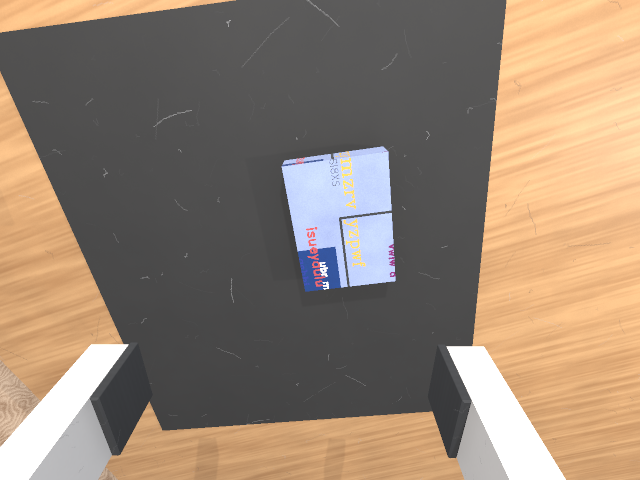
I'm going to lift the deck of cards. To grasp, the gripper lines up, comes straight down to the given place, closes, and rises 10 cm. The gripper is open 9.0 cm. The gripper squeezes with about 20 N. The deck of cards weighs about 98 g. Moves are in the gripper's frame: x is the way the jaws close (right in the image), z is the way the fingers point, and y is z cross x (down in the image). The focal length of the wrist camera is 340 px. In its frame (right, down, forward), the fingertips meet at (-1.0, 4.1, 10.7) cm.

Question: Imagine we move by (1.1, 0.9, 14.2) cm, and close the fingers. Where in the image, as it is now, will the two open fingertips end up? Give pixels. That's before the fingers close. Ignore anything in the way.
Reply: (259, 225) and (386, 226)

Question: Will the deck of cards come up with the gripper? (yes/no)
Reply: no
